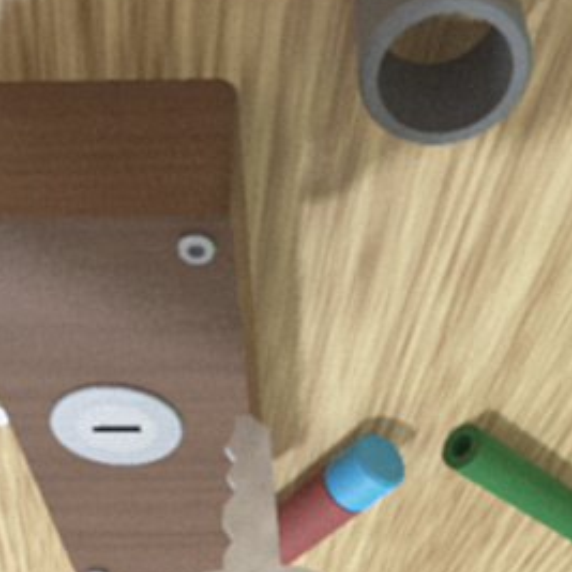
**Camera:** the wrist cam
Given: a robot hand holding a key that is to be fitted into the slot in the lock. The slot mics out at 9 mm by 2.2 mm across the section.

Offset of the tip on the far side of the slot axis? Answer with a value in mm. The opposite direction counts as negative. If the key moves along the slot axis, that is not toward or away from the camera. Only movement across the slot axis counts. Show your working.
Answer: Tip at (242, 419), slot at (116, 428)
Gap along the axis ≈ 5.7 mm
Pushed straight in, it lands at (243, 394)
Its miss has a component of 44.9 px to the near side
Scale that way ≈ 3.31 px/mm
Offset = 44.9 / 3.31 = 13.6 mm
Answer: -13.6

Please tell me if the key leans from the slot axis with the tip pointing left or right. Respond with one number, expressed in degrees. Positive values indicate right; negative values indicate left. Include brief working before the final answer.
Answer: Tip at (242, 419)
20 mm back along its center line: (249, 519)
If it were straight, that would be at (240, 519)
The difference has a component of 8.9 px right
At about 6.16 px/mm, that's 8.9 / 6.16 = 1.4 mm
Its tail end leans asin(1.4 / 20) = 4° that way, so its tip points left
Answer: -4

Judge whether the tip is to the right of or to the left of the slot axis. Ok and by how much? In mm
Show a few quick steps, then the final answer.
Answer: Tip at (242, 419), slot at (116, 428)
Gap along the axis ≈ 5.7 mm
Pushed straight in, it lands at (243, 394)
Its miss has a component of 124.0 px right
Scale that way ≈ 5.58 px/mm
Offset = 124.0 / 5.58 = 22.2 mm
Answer: 22.2 mm right
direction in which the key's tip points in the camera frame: [-0.08, -0.83, 0.55]
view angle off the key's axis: 54 degrees
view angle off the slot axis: 55 degrees
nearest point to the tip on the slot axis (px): (113, 454)
